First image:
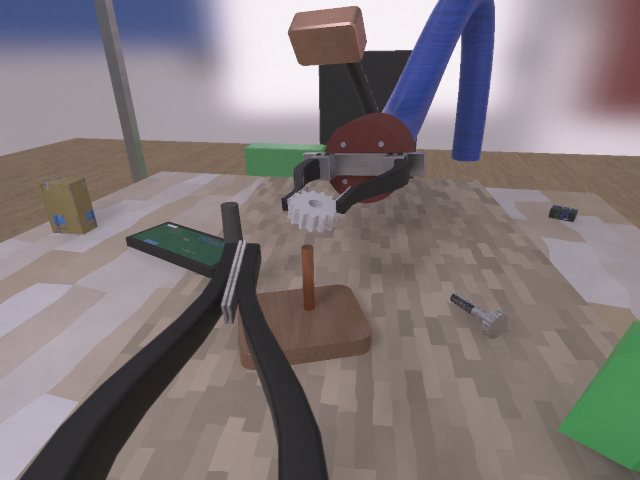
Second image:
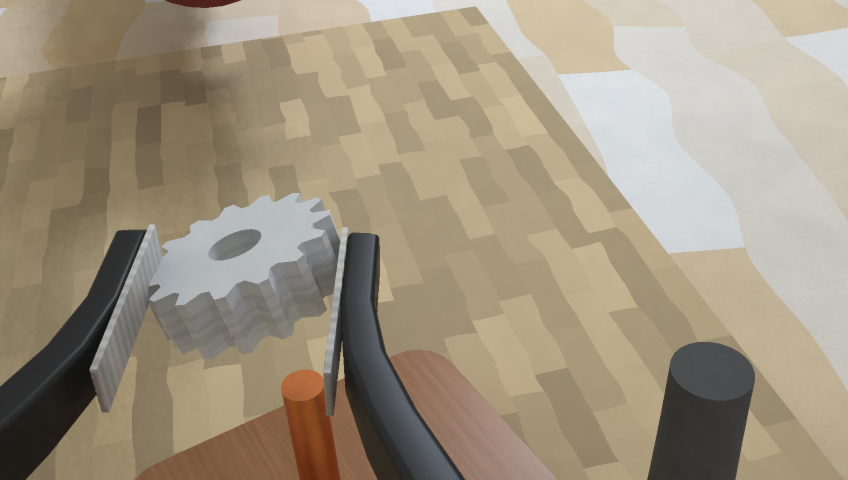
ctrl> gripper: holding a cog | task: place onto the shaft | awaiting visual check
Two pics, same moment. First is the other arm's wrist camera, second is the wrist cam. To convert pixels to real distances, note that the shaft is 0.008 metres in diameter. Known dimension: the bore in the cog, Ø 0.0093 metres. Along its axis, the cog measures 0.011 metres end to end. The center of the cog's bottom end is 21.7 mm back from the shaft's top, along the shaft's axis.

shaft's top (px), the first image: (307, 247)
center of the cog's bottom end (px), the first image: (313, 217)
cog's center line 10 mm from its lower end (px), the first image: (315, 204)
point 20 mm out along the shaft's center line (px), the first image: (306, 219)
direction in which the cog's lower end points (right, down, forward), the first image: [-0.17, 0.79, 0.59]
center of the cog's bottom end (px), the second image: (258, 296)
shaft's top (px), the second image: (302, 385)
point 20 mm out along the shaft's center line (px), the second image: (287, 303)
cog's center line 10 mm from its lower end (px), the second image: (236, 247)
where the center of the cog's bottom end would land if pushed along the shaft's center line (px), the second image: (277, 385)
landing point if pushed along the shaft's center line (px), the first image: (313, 248)
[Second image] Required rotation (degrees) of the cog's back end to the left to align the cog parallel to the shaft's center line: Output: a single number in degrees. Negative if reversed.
-11.4
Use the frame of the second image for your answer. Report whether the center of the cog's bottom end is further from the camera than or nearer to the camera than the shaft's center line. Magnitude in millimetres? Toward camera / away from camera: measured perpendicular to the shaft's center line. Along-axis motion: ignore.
further, 1 mm
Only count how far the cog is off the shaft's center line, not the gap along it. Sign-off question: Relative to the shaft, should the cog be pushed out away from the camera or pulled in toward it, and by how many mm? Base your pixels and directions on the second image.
In toward the camera, 1 mm
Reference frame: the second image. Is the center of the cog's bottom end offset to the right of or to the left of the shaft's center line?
left
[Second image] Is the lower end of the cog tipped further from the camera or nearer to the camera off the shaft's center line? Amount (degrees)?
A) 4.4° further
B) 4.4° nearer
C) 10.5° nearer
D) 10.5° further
C
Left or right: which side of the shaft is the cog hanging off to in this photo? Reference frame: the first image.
right
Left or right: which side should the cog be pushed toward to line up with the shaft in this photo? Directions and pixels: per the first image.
left
